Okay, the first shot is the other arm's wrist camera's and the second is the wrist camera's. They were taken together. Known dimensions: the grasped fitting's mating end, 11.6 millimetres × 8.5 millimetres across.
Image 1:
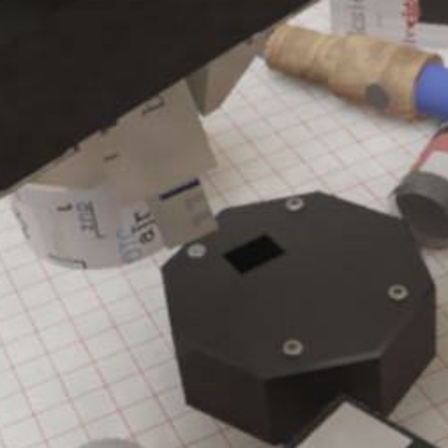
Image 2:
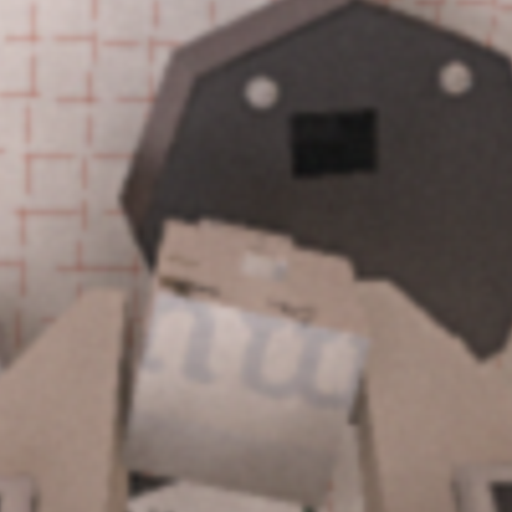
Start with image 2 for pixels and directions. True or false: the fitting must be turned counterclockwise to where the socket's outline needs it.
True
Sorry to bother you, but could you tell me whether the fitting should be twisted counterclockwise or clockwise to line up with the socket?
Counterclockwise
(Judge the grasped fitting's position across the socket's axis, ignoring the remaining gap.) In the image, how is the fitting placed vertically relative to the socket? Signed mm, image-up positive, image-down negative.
-8.6 mm
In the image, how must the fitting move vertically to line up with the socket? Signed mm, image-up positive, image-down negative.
+8.6 mm
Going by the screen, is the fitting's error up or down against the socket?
The error is down on the screen.
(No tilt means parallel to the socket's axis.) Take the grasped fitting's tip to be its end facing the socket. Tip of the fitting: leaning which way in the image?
Right
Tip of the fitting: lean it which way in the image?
Left
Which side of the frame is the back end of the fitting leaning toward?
Left
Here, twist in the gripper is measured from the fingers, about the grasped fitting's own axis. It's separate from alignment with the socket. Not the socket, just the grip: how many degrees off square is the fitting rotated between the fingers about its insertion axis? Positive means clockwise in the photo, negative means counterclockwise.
15°
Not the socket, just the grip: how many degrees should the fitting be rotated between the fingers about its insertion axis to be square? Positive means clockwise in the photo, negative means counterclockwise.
-15°
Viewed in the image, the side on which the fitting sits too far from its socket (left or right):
Left
